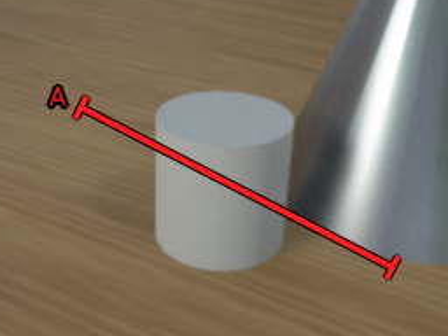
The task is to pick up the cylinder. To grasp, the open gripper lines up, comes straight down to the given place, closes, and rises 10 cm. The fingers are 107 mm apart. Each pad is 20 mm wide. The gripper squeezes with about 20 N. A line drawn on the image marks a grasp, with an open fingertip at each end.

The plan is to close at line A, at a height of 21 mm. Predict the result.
It's held firmly, and lifts cleanly.
